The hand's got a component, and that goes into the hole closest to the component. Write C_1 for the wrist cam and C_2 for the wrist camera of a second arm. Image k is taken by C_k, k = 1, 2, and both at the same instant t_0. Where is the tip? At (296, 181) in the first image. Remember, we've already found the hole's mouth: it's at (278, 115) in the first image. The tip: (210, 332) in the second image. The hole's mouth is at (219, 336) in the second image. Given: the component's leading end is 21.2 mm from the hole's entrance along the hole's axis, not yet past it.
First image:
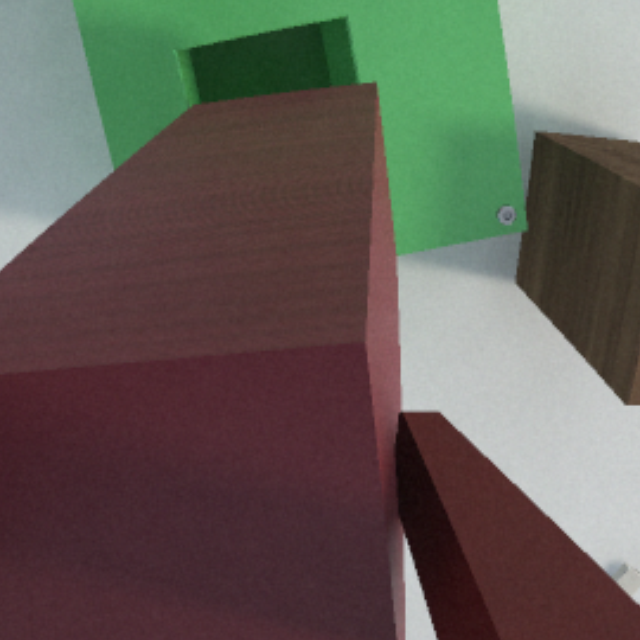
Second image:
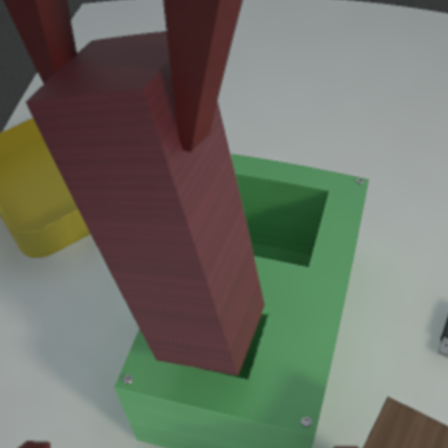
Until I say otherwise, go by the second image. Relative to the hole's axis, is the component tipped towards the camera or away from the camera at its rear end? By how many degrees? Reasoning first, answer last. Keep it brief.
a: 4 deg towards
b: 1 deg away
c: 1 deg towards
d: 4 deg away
Tip at (210, 332)
50 mm back along its center line: (183, 257)
If it were straight, that would be at (204, 260)
The difference has a component of 6.0 px away from the camera
At about 1.84 px/mm, that's 6.0 / 1.84 = 3.3 mm
Its rear end leans asin(3.3 / 50) = 4° that way, so its tip points towards the camera
So: d
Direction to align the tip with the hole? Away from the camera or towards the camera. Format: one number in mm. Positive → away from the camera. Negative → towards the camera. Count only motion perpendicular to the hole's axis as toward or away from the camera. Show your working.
Tip at (210, 332), hole at (219, 336)
Gap along the axis ≈ 21.2 mm
Pushed straight in, it lands at (213, 356)
Its miss has a component of 19.3 px towards the camera
Scale that way ≈ 1.65 px/mm
Offset = 19.3 / 1.65 = 11.7 mm
So: +11.7
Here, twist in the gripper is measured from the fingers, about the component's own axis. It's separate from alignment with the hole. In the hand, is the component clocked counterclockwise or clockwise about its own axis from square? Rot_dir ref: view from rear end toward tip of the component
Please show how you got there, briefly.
Across its tip, its midline runs from (172, 326) to (252, 338)
Square in the fingers, that would run from (175, 320) to (248, 345)
So it's rolled about 11° counterclockwise
So: Counterclockwise
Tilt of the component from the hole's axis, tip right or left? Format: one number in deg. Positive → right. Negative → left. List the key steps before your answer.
Tip at (210, 332)
50 mm back along its center line: (183, 257)
If it were straight, that would be at (204, 260)
The difference has a component of 20.7 px left
At about 2.53 px/mm, that's 20.7 / 2.53 = 8.2 mm
Its rear end leans asin(8.2 / 50) = 9° that way, so its tip points right
So: +9
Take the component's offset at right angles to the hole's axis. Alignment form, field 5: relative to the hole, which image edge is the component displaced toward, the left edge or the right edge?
Left edge
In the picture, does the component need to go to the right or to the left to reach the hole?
It needs to go to the right.
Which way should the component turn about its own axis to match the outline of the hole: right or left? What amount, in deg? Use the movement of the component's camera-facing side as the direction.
Right, 3 deg
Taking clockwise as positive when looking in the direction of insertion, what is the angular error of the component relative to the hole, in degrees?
3°
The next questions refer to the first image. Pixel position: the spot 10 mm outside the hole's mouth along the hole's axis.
(280, 121)
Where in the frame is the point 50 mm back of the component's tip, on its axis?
(270, 252)
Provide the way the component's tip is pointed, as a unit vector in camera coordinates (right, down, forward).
[0.11, -0.43, 0.90]
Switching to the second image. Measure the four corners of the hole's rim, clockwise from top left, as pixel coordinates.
(193, 298), (267, 313), (247, 379), (168, 360)
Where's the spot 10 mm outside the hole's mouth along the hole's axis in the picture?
(218, 325)
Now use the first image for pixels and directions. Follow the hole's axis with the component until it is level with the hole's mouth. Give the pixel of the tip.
(289, 163)
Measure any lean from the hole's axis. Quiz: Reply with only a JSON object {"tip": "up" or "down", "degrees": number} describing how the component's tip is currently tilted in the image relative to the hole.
{"tip": "up", "degrees": 2}
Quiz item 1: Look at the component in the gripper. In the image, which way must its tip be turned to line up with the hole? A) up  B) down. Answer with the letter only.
B
